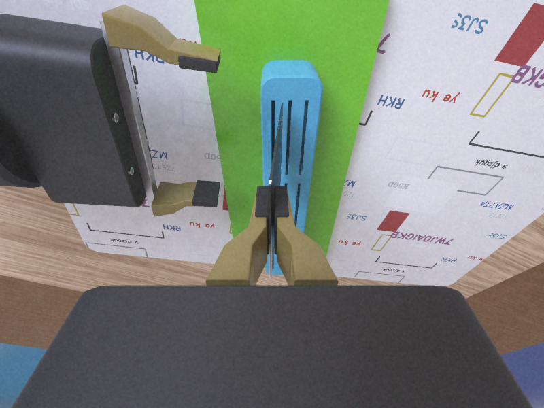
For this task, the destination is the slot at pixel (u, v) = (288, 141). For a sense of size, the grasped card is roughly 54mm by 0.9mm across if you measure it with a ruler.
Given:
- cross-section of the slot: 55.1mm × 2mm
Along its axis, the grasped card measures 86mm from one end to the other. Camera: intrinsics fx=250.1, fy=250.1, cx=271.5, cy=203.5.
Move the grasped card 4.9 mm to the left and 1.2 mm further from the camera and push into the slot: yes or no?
No. That move goes the wrong way. Tilt the grasped card's rear end 4° to the right and 4° further from the camera, pivoting on its tip. Move the grasped card 4.9 mm to the right and 1.2 mm further from the camera. Then push it straight in.
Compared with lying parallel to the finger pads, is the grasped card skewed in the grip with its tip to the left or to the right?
Right
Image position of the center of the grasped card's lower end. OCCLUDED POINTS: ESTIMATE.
(281, 144)
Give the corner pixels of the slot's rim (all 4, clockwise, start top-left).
(288, 101), (291, 101), (288, 174), (285, 174)
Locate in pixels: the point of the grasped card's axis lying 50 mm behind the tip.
(276, 188)
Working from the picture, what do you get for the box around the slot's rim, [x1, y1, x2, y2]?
[285, 101, 291, 174]
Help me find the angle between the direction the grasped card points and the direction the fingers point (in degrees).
5°
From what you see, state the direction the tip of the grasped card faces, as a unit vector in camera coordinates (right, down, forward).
[0.08, -0.63, 0.78]
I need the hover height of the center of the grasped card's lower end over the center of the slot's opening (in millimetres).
5.0 mm
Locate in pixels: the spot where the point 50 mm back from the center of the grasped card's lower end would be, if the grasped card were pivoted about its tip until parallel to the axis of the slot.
(283, 193)
